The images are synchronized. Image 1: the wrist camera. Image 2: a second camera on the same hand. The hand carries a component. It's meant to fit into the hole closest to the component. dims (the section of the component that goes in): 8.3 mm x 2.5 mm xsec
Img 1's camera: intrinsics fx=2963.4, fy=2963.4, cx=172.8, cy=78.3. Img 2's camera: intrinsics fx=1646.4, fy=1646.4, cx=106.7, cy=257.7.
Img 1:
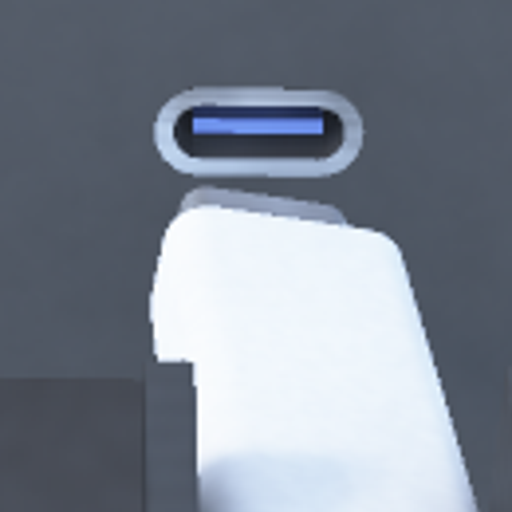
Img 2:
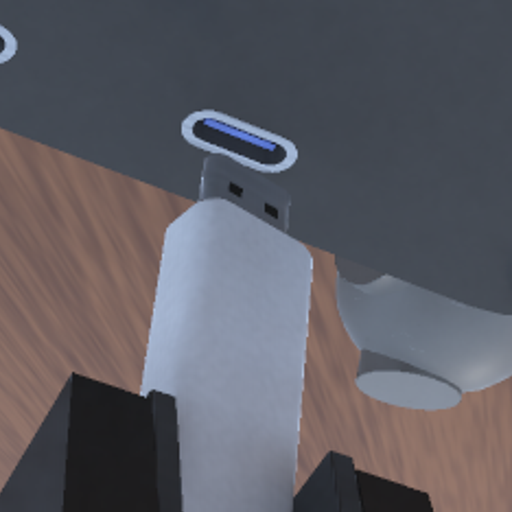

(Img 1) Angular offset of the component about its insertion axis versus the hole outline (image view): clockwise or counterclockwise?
clockwise
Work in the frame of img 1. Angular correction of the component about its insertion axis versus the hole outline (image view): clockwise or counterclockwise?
counterclockwise
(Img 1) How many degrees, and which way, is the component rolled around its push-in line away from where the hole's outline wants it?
10° clockwise.
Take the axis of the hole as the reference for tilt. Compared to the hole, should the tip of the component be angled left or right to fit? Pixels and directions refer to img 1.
Right.
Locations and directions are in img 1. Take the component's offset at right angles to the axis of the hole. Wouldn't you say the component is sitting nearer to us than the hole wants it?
No
